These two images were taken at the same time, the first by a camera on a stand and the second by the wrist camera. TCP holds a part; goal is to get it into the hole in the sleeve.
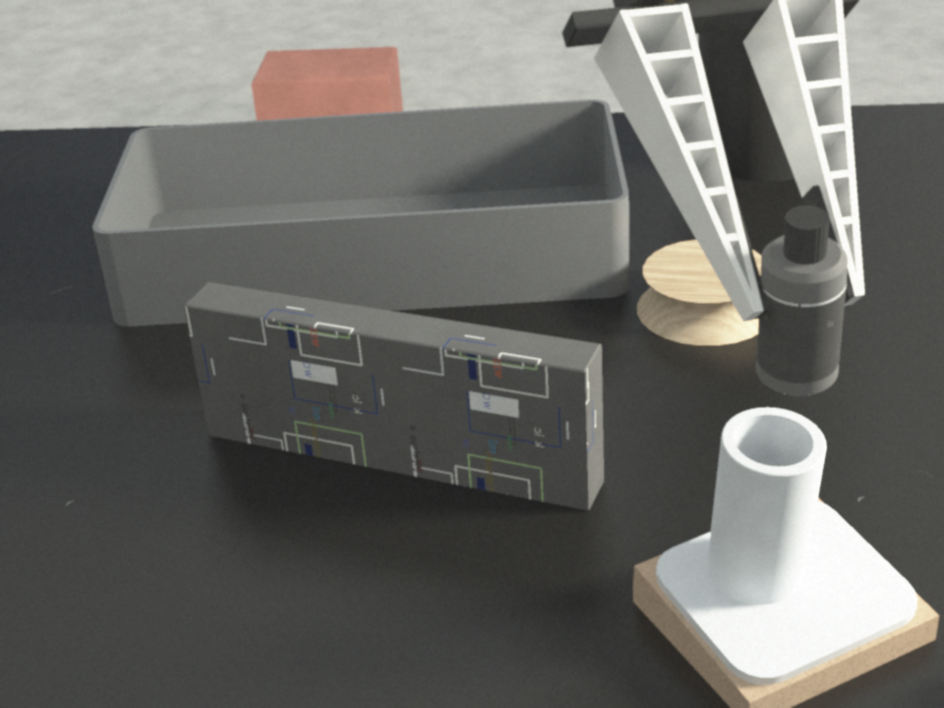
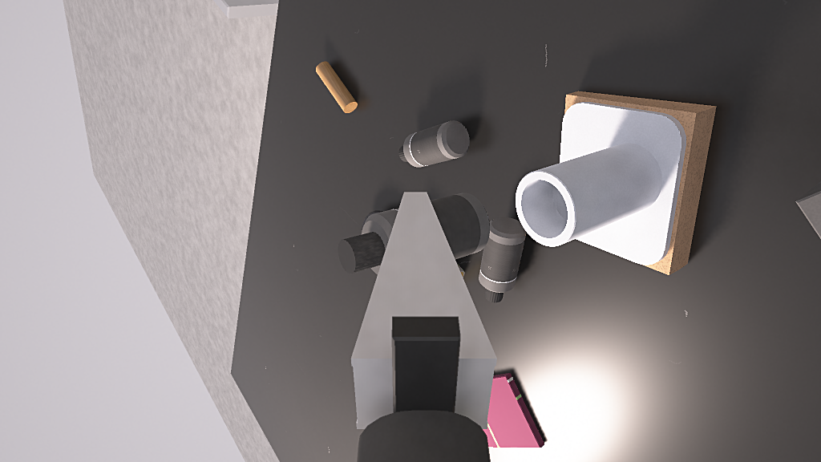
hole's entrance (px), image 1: (773, 440)
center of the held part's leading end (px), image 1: (796, 374)
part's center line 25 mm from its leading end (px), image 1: (801, 309)
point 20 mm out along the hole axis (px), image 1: (780, 391)
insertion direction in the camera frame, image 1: [0.02, 0.79, 0.62]
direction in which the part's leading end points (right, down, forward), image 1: [0.09, 0.77, 0.63]
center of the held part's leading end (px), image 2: (472, 221)
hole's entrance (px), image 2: (543, 209)
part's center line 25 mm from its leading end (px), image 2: (422, 235)
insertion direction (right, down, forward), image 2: [0.82, -0.27, 0.50]
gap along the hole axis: 32.9 mm
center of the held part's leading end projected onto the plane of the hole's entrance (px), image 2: (530, 201)
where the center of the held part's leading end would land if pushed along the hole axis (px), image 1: (784, 455)

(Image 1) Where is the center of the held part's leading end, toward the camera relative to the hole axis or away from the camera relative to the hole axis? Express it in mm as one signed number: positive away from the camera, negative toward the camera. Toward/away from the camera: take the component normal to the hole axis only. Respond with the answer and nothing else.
-6.6

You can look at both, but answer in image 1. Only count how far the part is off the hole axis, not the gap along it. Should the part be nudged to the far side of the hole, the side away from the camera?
Yes

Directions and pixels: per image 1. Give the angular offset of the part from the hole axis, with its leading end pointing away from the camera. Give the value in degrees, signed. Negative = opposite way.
2.0

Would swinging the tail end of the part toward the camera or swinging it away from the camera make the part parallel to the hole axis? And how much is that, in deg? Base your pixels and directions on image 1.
2.0 degrees away

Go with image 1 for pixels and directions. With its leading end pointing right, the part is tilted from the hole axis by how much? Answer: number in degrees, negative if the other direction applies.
3.4

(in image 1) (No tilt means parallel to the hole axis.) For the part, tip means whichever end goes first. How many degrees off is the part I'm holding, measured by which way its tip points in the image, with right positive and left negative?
3.4°
